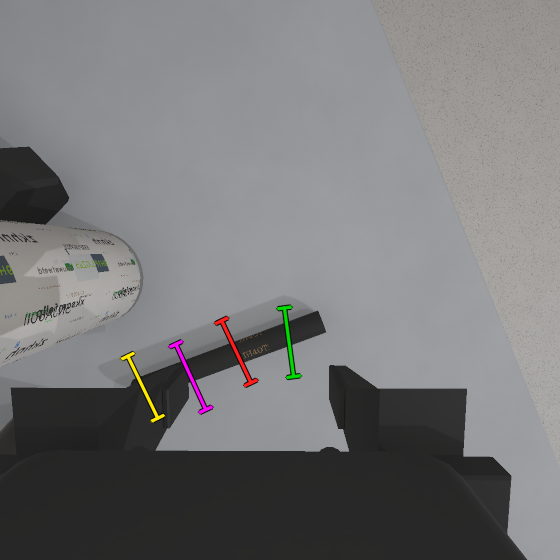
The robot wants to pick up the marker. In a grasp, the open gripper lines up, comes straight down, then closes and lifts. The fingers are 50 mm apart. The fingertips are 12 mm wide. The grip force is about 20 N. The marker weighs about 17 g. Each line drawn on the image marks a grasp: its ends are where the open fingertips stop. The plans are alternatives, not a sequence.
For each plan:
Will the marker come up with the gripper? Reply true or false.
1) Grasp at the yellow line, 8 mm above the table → true
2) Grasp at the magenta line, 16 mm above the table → false
